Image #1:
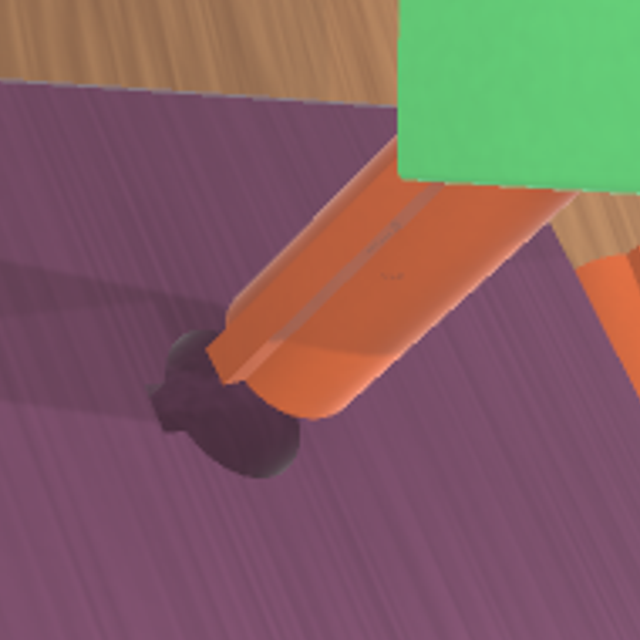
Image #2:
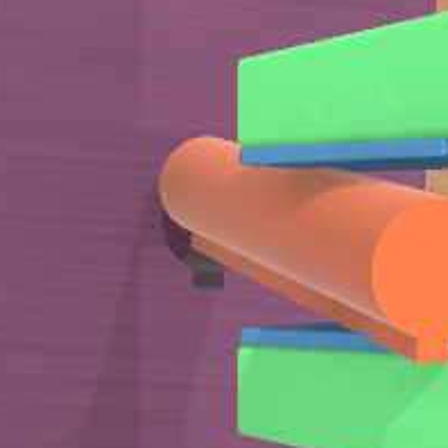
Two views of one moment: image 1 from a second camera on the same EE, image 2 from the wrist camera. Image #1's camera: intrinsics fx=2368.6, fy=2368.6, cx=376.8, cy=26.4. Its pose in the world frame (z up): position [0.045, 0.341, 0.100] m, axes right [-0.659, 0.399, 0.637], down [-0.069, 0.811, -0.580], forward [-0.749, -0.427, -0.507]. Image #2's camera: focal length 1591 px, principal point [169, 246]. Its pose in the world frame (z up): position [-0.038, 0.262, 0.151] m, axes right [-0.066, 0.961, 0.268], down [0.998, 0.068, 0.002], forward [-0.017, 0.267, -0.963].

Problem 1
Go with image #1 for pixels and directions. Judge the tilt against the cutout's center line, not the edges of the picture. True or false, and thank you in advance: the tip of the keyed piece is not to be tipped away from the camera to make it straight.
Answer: True

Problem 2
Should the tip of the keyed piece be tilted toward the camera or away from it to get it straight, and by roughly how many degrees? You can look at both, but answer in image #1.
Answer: Toward the camera, 7°

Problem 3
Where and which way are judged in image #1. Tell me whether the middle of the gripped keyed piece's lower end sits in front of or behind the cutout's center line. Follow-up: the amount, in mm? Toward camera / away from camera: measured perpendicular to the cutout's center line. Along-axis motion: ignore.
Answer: behind, 3.3 mm

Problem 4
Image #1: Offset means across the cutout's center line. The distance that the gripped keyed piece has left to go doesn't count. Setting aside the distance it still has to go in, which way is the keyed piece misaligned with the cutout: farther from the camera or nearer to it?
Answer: Farther

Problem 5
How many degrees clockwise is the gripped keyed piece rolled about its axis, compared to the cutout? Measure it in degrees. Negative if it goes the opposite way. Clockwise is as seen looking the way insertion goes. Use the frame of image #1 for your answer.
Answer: -4

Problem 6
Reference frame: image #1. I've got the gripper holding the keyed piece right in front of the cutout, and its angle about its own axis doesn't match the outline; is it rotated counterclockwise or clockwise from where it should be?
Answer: It's rotated 4° counterclockwise from where it should be.

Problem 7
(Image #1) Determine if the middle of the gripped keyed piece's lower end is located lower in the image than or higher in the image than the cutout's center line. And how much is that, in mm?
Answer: higher, 0.2 mm
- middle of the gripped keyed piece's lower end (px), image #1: [291, 350]
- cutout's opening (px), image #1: [233, 402]
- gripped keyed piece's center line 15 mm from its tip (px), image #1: [453, 194]
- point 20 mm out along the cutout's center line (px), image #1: [492, 189]
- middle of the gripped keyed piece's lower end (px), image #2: [205, 184]
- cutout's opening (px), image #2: [212, 221]
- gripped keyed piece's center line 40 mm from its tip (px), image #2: [395, 253]
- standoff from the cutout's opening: 2.5 mm
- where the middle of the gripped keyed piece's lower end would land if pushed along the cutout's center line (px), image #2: [197, 185]
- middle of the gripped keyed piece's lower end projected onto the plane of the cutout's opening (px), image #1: [262, 374]

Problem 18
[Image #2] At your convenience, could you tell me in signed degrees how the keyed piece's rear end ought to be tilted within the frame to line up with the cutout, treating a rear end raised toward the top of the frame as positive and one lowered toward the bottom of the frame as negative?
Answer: +8°

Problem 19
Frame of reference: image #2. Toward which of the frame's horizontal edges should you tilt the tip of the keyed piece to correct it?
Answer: Toward the bottom edge

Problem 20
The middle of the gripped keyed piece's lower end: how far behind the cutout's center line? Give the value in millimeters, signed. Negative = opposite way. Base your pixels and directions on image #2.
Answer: -1.1

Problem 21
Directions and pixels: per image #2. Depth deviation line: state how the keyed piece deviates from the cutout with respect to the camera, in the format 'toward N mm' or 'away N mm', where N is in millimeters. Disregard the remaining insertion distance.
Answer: toward 1.1 mm
